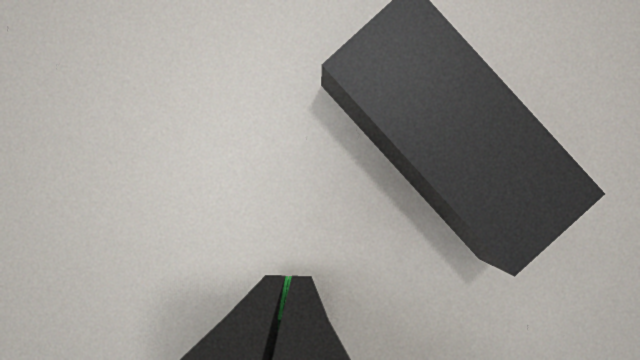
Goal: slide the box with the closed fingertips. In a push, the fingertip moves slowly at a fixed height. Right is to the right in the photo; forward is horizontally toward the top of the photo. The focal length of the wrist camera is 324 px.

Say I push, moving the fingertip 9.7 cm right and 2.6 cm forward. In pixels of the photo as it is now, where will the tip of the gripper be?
[557, 208]

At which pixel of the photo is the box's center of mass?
[448, 134]

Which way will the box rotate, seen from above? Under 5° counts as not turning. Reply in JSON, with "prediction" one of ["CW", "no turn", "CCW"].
{"prediction": "CCW"}
